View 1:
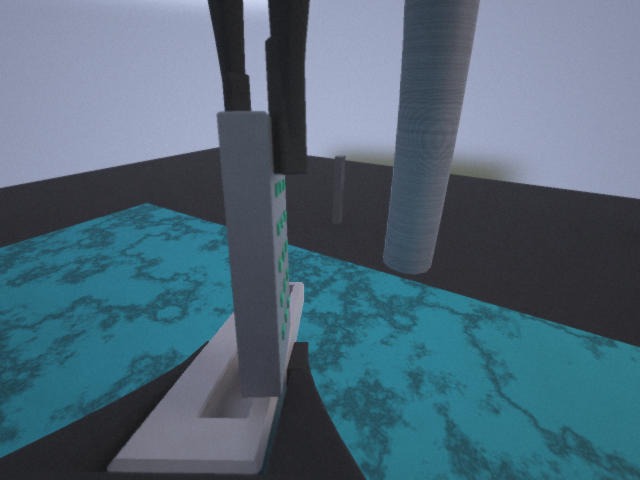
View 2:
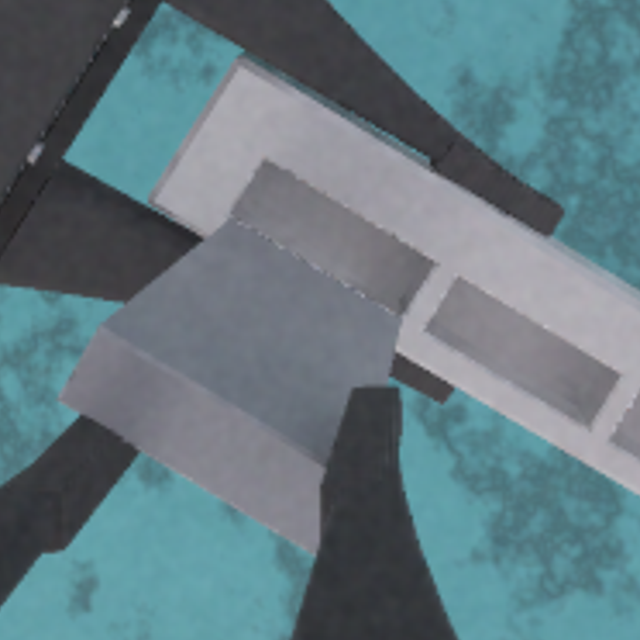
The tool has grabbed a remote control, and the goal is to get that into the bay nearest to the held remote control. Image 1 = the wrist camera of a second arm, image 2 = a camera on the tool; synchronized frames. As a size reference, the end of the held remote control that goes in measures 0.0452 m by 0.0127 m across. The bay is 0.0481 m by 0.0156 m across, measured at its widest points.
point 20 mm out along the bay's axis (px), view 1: [241, 325]
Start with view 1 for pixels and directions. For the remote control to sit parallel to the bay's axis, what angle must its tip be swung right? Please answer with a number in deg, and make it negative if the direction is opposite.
-2
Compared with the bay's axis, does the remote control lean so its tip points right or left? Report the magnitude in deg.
2 degrees right
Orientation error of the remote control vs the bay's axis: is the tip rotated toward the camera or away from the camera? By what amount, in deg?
7 degrees away
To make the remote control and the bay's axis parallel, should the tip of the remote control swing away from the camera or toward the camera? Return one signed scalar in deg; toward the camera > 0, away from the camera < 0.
7
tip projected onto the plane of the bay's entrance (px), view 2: [305, 279]
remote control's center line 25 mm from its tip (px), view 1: [267, 295]
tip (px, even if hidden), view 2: [303, 291]
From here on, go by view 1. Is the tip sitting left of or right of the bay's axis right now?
right
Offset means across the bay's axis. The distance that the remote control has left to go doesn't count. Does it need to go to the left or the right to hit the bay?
left
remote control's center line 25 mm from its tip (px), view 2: [283, 322]
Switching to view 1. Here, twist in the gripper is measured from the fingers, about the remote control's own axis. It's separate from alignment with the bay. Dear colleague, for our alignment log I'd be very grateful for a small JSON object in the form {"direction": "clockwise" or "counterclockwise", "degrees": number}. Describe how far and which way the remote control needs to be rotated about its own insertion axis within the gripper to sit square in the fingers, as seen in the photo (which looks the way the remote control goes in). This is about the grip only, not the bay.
{"direction": "counterclockwise", "degrees": 32}
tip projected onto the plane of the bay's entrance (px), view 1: [271, 374]
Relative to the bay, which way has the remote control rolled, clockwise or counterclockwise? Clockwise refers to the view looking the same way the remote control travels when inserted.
counterclockwise
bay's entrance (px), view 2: [333, 239]
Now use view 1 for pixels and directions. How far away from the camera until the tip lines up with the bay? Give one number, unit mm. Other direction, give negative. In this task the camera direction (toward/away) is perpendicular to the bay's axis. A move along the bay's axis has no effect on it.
3
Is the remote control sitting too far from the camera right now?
No
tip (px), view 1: [270, 354]
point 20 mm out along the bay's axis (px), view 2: [331, 266]
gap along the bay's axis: 8 mm
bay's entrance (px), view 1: [242, 373]
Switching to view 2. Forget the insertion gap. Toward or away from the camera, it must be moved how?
Toward the camera
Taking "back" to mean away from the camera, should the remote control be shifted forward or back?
forward
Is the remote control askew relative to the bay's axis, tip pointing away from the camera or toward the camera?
away
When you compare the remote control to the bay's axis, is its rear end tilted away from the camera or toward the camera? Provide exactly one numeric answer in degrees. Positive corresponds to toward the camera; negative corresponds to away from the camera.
4
